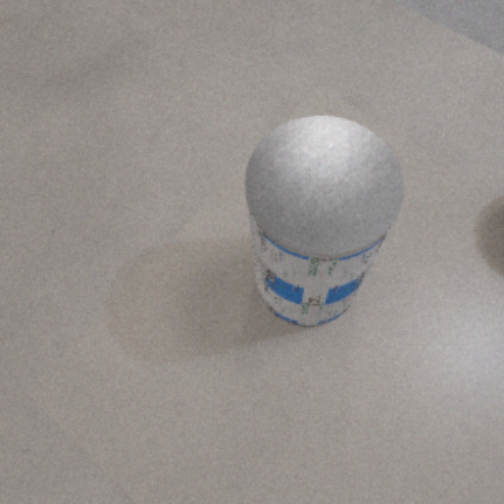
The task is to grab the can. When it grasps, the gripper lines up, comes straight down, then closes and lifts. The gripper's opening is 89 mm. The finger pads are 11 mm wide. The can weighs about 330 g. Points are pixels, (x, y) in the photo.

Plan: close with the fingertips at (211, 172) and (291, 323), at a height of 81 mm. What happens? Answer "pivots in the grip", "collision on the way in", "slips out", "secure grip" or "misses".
slips out
